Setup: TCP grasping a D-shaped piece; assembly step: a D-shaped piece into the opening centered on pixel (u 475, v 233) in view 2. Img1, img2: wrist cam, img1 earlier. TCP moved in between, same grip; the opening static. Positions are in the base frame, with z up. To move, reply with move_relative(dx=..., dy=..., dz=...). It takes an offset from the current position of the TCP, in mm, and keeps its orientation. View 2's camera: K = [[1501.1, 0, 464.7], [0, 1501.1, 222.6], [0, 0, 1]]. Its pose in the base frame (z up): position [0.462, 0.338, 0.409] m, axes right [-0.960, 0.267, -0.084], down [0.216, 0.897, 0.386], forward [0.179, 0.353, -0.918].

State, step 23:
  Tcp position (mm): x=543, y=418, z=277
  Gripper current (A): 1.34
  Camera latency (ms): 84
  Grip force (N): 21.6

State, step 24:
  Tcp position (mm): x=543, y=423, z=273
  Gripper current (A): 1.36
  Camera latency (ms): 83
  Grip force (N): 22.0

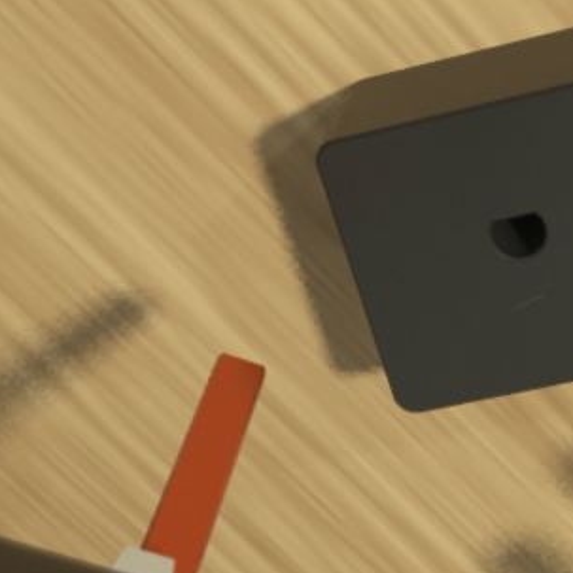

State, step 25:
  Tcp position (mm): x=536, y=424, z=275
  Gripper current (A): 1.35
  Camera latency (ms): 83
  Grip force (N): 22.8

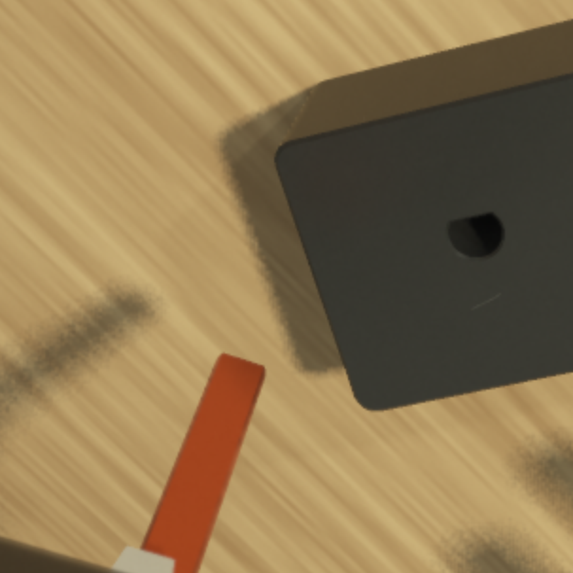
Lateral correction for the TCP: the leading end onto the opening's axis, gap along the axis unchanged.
move_relative(dx=-32, dy=-1, dz=0)

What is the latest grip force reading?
22.8 N
